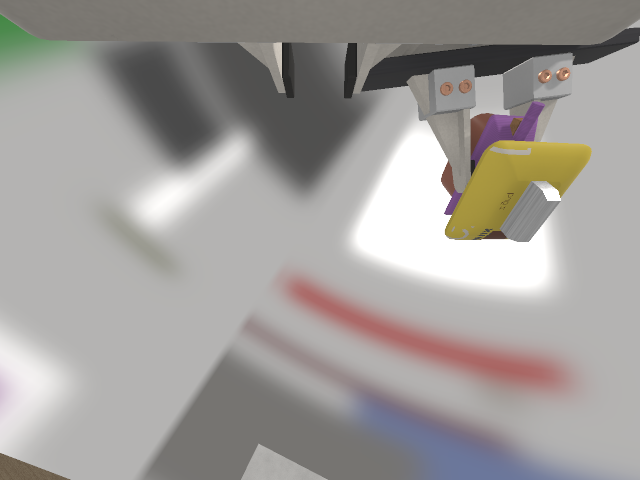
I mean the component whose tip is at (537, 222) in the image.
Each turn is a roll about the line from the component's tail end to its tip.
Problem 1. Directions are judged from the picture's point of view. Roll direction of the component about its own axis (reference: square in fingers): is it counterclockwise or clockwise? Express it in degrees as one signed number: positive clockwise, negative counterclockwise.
10.3
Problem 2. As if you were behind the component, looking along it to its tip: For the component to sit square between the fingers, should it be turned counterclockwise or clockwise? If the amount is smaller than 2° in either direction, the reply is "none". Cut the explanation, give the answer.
clockwise
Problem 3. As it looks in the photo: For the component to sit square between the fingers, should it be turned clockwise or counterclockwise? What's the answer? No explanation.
counterclockwise
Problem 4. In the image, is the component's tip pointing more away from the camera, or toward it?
toward
